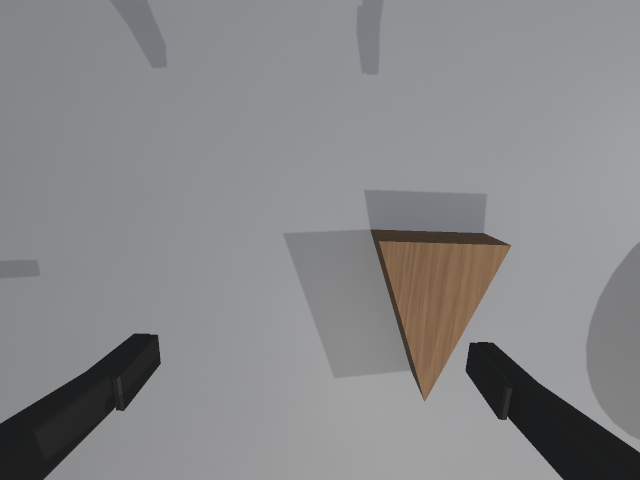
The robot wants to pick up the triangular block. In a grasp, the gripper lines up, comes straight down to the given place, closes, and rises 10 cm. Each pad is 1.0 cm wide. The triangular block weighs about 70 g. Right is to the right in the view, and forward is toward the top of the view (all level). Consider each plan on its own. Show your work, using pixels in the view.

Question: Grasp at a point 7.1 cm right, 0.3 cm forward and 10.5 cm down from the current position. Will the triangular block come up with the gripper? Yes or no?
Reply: Open fingertips: (360, 246) and (508, 250)
Their height above the table: 1.4 cm
Way in: clear.
The fingers overlap it by 1.7 cm from their tips.
Width at the pads: 7.0 cm
Once gripped, the pads press on it about 20° from head-on.
Weight: about 70 g
Center of mass: (428, 290), 2.7 cm horizontally from the middle of where it's gripped
The pads can hold that.
Answer: Yes

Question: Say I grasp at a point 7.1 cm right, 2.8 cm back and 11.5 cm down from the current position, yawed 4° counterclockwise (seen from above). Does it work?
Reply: Open fingertips: (356, 292) and (494, 287)
Their height above the table: 0.4 cm
Way in: clear.
The fingers overlap it by 2.7 cm from their tips.
Width at the pads: 4.8 cm
Once gripped, the pads press on it about 20° from head-on.
Weight: about 70 g
Center of mass: (428, 290), 0.4 cm horizontally from the middle of where it's gripped
The pads can hold that.
Answer: Yes

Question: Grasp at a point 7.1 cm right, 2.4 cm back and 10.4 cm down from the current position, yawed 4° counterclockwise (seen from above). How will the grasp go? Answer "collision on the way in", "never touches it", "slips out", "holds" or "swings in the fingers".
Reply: Open fingertips: (358, 294) and (504, 288)
Their height above the table: 1.6 cm
Way in: clear.
The fingers overlap it by 1.6 cm from their tips.
Width at the pads: 5.0 cm
Once gripped, the pads press on it about 20° from head-on.
Weight: about 70 g
Center of mass: (428, 290), 0.1 cm horizontally from the middle of where it's gripped
The pads can hold that.
Answer: holds

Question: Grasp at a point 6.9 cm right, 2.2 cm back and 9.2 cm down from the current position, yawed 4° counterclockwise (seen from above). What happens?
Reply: Open fingertips: (357, 298) and (511, 292)
Their height above the table: 2.7 cm
Way in: clear.
The fingers overlap it by 0.4 cm from their tips.
Width at the pads: 5.2 cm
Once gripped, the pads press on it about 20° from head-on.
Weight: about 70 g
Center of mass: (428, 290), 0.2 cm horizontally from the middle of where it's gripped
The pads can hold that.
Answer: It's held firmly, and lifts cleanly.

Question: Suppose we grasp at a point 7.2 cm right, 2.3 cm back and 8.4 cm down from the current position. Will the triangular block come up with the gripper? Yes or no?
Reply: Open fingertips: (365, 301) and (525, 305)
Their height above the table: 3.5 cm
Way in: clear.
Between the pads: nothing. They close 0.4 cm short of it.
Answer: No
